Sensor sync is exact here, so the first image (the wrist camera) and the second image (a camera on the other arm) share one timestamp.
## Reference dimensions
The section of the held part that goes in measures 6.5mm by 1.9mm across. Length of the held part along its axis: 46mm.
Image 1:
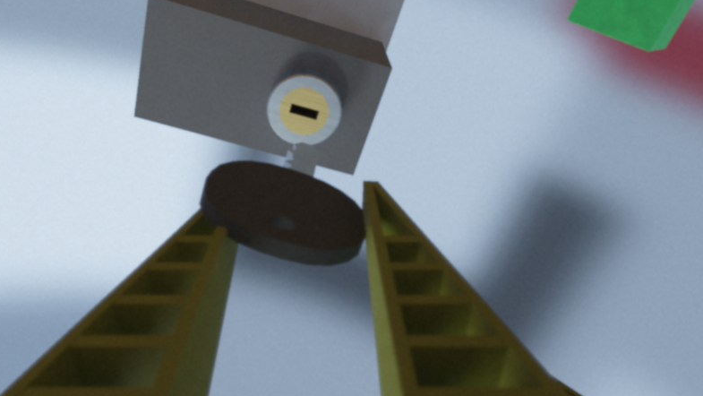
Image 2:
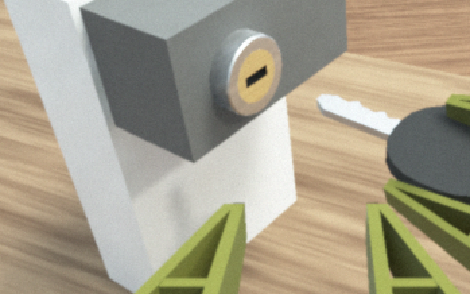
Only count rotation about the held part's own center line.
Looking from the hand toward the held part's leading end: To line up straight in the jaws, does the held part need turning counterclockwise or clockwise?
counterclockwise
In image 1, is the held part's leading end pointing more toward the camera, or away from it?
away
